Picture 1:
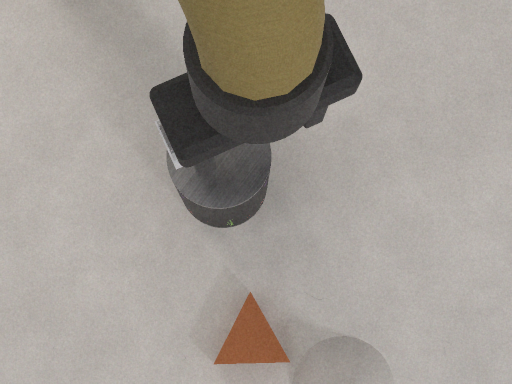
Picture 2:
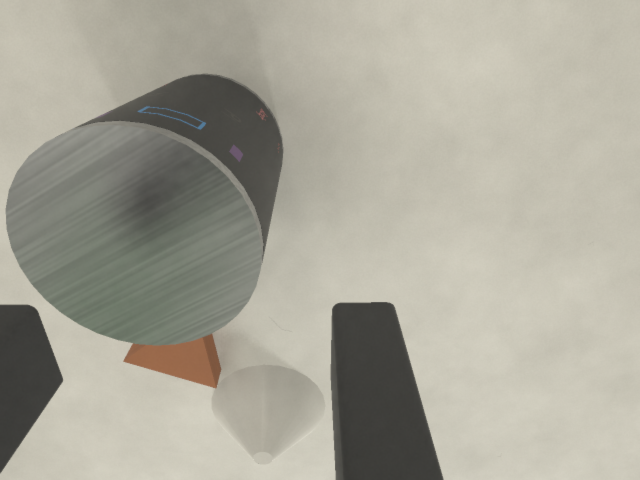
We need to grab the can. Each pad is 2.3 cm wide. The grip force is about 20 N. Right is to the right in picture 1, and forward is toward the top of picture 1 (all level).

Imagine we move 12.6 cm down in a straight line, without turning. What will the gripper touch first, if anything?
The can
